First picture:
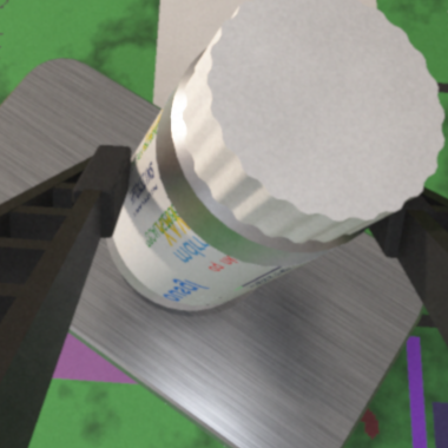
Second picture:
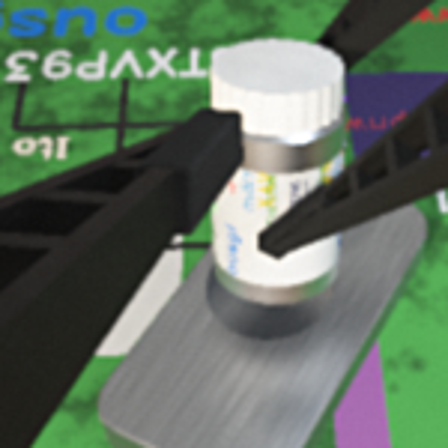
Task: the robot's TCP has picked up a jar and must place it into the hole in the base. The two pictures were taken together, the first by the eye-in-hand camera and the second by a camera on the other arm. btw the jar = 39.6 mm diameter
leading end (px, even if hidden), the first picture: (183, 230)
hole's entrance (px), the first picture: (192, 236)
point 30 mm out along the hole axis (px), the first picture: (195, 193)
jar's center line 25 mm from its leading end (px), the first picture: (218, 198)
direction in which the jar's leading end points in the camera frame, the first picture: [-0.22, 0.29, 0.93]
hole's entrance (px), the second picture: (268, 286)
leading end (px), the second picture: (276, 269)
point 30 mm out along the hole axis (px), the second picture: (267, 230)
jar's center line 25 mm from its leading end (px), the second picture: (277, 205)
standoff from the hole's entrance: 12 mm
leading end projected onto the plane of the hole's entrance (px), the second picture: (277, 292)
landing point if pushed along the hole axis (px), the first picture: (182, 245)
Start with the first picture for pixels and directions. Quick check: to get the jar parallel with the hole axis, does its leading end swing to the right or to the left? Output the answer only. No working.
right
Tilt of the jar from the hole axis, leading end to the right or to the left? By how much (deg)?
16.5° left
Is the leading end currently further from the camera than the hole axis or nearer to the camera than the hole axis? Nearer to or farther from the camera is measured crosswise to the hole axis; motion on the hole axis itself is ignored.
nearer
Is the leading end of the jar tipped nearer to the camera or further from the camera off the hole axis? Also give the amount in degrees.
1.3° further
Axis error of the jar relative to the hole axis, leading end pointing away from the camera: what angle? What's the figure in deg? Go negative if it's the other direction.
1.3
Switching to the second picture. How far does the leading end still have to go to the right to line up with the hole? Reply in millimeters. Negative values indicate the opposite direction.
-3
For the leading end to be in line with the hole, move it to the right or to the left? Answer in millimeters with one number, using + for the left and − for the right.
3
